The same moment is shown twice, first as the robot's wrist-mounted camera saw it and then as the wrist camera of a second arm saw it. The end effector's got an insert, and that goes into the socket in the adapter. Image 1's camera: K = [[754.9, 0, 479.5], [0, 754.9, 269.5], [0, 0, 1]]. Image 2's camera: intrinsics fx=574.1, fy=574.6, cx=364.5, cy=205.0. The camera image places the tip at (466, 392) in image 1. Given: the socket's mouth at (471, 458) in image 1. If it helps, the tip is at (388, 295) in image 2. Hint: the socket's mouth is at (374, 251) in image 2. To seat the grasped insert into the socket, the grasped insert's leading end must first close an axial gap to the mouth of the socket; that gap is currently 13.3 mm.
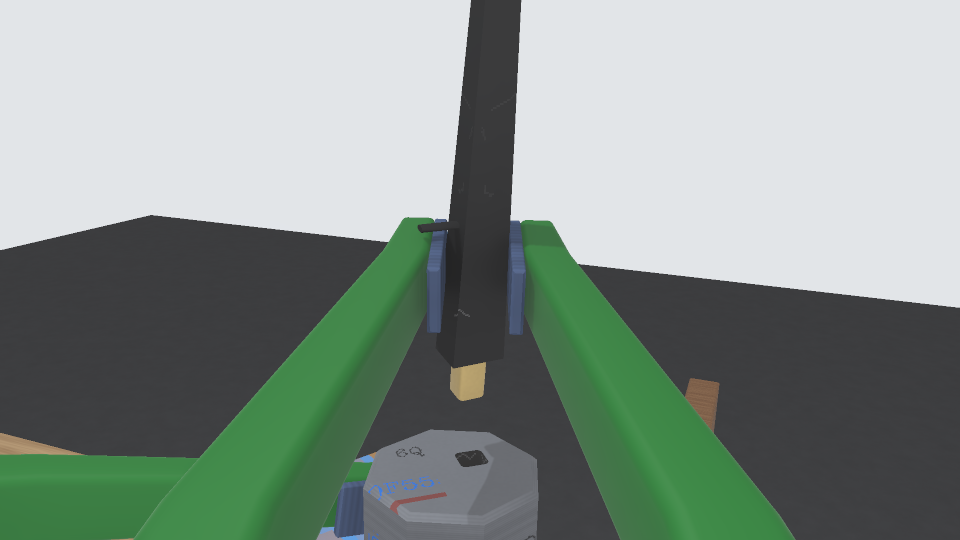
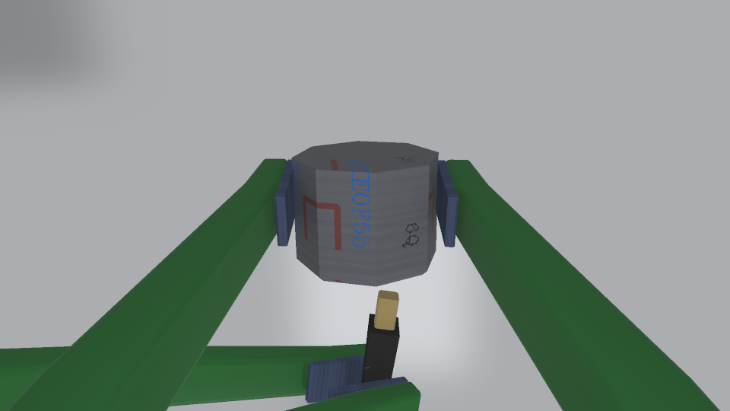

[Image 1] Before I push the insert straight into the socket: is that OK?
Not yet. Tilt the insert's tail end 2.7 degrees to the left and 7.7 degrees further from the camera, pivoting on its tip. Turn it 7.7 degrees clockwise, as seen from its tail end. Shift the insert 1.4 mm to the right and 3.7 mm nearer to the camera. Then guide it straight in.
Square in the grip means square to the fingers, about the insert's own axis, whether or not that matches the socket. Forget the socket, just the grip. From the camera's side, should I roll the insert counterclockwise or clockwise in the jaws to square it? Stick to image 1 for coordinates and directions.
clockwise
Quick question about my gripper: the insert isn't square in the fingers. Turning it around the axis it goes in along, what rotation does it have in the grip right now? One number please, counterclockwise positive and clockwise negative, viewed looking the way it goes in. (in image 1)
27.2°
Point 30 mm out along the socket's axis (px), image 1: (474, 323)
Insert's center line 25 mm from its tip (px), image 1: (474, 283)
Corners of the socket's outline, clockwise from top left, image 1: (453, 453), (480, 449), (489, 463), (462, 467)
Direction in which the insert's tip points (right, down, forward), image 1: [-0.07, 0.91, 0.40]
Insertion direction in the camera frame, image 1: [-0.02, 0.96, 0.27]
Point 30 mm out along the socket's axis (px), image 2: (375, 348)
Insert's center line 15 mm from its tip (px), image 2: (381, 342)
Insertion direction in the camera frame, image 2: [-0.01, -0.95, -0.30]
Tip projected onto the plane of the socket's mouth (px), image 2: (388, 250)
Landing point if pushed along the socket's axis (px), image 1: (465, 449)
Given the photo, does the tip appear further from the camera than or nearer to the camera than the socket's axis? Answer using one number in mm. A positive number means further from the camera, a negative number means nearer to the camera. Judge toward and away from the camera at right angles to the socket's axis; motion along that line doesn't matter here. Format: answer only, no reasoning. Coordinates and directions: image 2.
0.5
